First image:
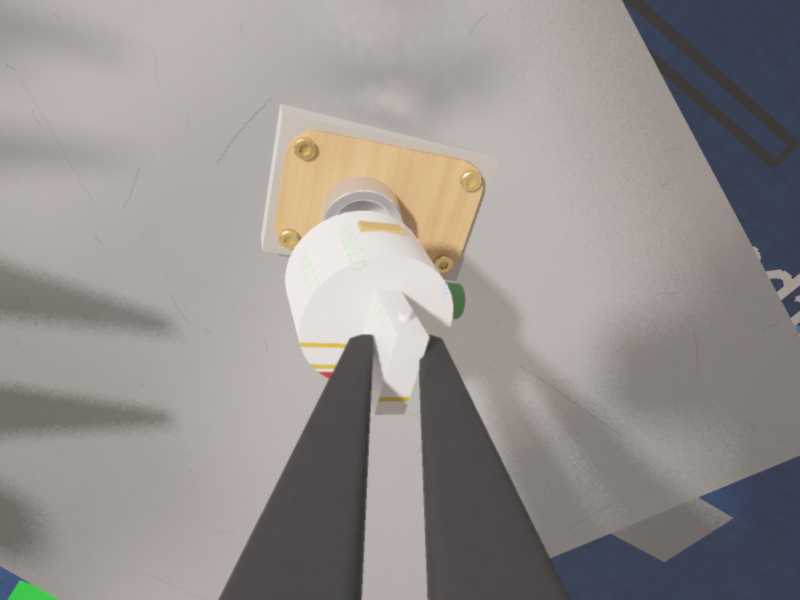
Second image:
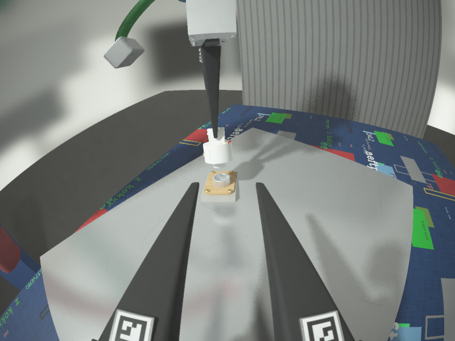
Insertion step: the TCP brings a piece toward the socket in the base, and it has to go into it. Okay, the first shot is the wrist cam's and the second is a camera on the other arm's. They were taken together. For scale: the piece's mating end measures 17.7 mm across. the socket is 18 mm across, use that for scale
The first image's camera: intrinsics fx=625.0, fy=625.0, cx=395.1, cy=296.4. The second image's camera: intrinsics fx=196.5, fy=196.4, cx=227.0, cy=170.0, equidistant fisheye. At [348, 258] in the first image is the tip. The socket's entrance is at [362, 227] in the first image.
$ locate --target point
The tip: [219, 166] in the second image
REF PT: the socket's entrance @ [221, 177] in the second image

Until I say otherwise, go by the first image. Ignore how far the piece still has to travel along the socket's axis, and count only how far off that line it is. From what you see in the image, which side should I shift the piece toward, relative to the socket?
The right

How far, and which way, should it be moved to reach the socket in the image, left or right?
5.1 mm right

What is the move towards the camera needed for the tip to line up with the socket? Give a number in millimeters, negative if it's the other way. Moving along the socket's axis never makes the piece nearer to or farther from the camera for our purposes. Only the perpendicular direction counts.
-1.4

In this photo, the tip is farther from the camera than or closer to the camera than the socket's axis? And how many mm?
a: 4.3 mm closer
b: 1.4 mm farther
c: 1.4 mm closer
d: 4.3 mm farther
c

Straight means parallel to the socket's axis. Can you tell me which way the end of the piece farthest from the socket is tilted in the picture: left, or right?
Right

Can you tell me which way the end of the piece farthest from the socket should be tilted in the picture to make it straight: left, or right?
Left

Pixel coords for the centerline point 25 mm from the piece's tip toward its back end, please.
[370, 306]

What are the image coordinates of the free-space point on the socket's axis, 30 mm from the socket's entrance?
[369, 279]

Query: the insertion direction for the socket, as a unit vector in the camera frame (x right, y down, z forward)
[-0.10, -0.56, 0.82]

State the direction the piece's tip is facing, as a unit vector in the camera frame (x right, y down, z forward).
[-0.28, -0.54, 0.80]

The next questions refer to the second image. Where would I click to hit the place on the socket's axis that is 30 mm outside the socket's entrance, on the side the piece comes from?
[219, 158]

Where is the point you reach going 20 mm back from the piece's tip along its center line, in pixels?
[218, 152]

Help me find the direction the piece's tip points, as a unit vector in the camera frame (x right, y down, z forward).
[0.09, 0.95, 0.31]

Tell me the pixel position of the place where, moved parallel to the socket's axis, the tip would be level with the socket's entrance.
[220, 178]

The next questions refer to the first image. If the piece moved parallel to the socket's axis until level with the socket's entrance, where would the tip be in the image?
[346, 225]
